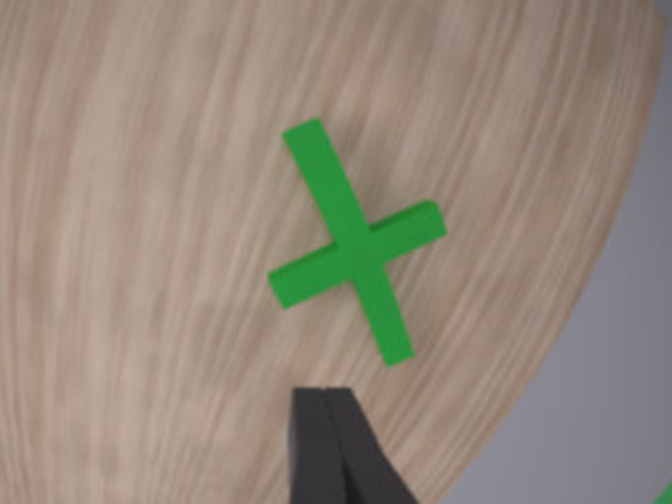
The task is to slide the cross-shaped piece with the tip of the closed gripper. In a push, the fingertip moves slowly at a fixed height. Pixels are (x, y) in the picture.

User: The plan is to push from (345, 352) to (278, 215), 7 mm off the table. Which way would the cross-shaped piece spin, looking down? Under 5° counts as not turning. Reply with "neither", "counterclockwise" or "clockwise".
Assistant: clockwise
